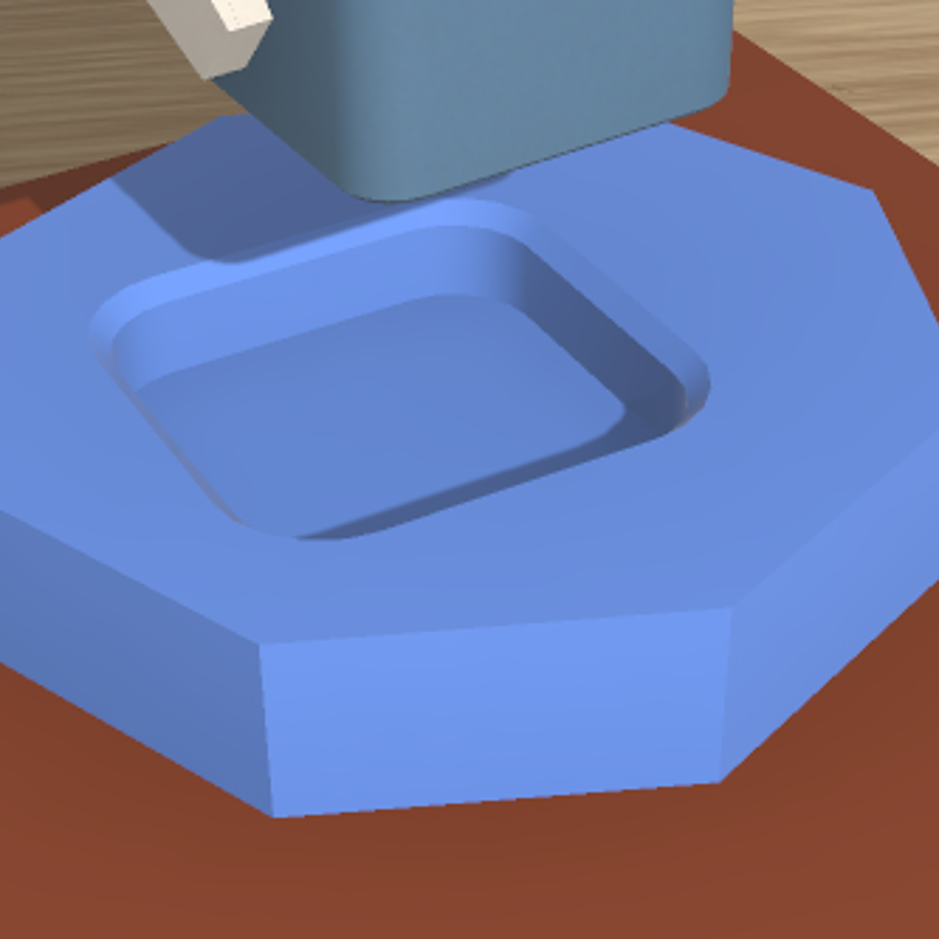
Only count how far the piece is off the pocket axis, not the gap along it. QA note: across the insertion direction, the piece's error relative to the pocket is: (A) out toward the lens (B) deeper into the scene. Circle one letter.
B

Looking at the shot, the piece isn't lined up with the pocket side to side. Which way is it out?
Right

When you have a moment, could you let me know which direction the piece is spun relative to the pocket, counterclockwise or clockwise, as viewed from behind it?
Counterclockwise

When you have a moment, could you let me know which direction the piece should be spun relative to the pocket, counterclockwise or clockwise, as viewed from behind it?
Clockwise

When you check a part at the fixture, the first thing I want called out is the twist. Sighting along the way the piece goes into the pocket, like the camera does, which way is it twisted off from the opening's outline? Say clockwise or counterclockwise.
counterclockwise
